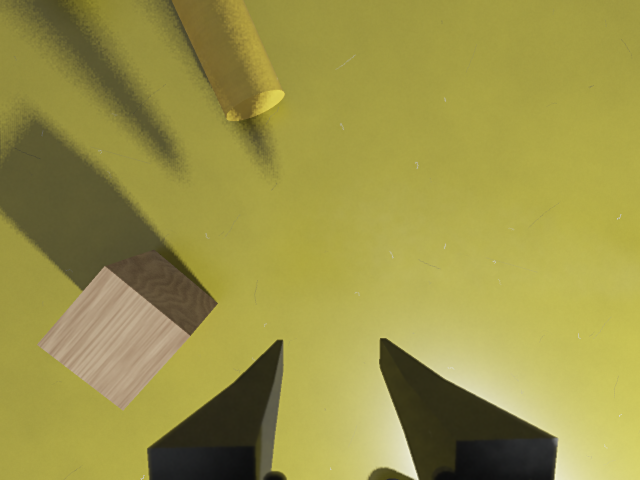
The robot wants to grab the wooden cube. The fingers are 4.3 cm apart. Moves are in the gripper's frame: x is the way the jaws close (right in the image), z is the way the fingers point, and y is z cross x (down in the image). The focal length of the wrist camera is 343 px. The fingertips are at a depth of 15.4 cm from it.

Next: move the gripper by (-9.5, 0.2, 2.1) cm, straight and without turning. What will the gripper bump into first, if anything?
The wooden cube

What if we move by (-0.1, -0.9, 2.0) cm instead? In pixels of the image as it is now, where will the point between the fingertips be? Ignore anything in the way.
(327, 316)

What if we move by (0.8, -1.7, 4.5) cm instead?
(339, 289)

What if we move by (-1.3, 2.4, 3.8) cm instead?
(304, 364)

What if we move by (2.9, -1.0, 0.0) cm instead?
(397, 330)

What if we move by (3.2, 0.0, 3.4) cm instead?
(385, 324)

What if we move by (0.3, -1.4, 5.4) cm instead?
(330, 290)
